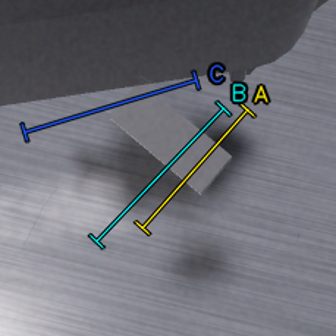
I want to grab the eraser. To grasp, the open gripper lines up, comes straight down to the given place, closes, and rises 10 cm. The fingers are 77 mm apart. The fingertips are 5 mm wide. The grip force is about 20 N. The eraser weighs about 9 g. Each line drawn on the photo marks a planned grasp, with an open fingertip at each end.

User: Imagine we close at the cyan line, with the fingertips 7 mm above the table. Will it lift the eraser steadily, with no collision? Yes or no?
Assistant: Yes
